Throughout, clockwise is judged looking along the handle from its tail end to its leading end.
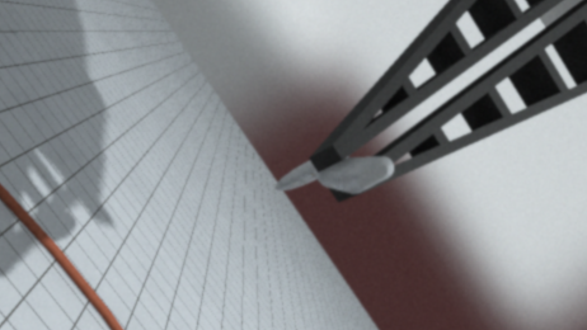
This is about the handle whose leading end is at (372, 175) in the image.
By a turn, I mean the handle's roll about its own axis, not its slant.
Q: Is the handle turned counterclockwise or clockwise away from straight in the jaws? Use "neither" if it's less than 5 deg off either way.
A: counterclockwise
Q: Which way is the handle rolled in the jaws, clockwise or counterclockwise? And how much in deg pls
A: 6.5 deg counterclockwise
